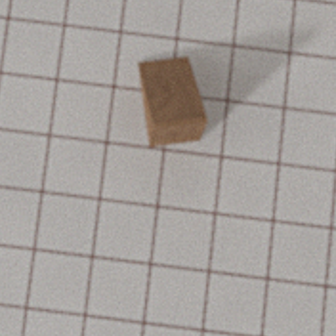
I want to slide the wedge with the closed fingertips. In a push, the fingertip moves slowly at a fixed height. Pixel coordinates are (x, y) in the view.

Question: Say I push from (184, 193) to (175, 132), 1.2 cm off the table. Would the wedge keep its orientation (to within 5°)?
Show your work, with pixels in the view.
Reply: In the view, it goes mostly up.
The center of mass is at (172, 107).
The push's line passes through the center of mass.
Pushing up, through the center of mass, slides it with almost no turn.
Answer: Yes.
